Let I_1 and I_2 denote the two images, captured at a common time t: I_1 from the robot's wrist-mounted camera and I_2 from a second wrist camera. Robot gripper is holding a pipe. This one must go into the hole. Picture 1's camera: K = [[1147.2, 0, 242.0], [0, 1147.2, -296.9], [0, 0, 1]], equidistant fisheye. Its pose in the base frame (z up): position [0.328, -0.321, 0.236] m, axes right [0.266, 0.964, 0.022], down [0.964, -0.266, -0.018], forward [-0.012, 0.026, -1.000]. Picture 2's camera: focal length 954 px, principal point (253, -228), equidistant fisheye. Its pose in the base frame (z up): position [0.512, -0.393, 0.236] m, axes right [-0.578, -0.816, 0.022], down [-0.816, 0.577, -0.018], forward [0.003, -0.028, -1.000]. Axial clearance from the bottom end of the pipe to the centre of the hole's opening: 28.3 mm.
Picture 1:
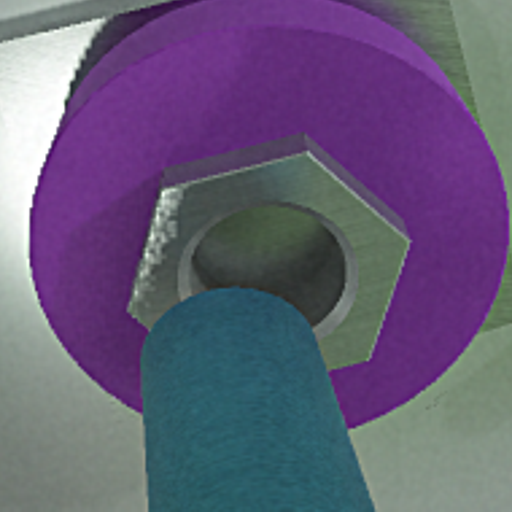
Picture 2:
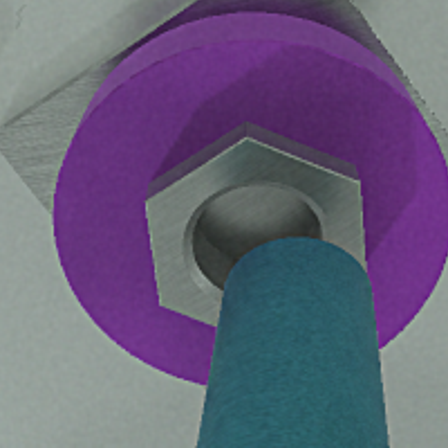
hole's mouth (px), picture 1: (268, 280)
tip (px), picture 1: (229, 362)
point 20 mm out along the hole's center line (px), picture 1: (273, 334)
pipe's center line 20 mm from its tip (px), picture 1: (243, 431)
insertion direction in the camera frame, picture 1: [-0.02, 0.02, 1.00]
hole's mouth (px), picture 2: (258, 248)
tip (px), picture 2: (297, 300)
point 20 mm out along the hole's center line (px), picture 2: (260, 292)
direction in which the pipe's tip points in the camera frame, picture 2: [0.06, -0.01, 1.00]
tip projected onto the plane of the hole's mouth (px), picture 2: (289, 236)
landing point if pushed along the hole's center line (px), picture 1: (228, 283)

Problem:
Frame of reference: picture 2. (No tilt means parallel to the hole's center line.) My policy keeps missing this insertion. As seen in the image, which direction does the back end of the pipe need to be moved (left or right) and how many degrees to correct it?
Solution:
Right, 5 degrees

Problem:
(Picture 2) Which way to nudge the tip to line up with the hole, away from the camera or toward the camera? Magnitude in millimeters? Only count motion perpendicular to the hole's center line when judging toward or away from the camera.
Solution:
2 mm away

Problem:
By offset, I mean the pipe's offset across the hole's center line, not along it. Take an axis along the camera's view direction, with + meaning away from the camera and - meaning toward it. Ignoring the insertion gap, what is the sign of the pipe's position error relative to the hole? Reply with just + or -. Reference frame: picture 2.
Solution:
-

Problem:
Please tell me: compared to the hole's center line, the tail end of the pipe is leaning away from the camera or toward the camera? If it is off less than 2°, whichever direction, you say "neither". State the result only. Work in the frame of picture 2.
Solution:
neither

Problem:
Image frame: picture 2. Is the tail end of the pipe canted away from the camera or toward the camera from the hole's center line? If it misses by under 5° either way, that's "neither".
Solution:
neither

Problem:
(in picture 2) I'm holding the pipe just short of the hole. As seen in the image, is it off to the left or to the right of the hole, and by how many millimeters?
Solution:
To the right, 7 mm

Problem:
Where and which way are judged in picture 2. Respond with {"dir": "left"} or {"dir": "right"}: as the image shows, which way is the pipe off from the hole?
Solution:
{"dir": "right"}
